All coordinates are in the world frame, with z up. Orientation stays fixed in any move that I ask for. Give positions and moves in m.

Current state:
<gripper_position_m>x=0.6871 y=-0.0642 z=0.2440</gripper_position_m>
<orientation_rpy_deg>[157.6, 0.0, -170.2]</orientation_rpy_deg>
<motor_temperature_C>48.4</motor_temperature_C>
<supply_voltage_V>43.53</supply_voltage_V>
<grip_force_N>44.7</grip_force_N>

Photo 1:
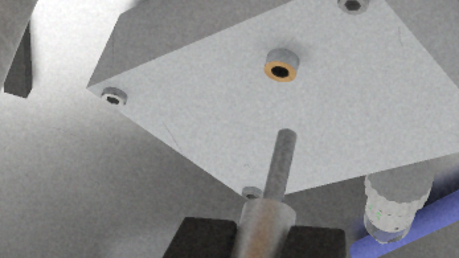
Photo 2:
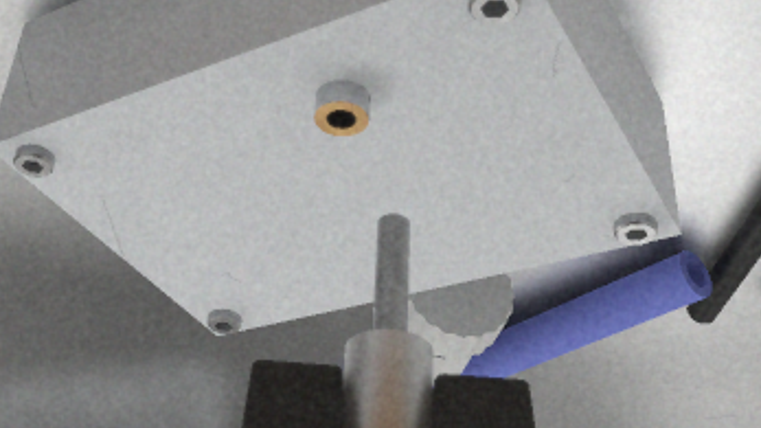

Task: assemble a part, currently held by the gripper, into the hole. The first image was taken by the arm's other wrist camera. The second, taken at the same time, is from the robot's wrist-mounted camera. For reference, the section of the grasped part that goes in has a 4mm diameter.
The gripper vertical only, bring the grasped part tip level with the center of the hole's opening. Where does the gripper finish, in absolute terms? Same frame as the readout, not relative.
x=0.6871 y=-0.0642 z=0.2218
